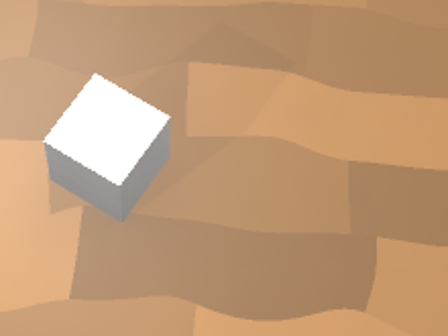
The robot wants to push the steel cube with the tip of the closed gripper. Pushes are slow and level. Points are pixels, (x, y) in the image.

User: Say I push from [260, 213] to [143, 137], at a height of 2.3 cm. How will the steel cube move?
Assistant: It slides, and turns counterclockwise by about 15° (seen from above).
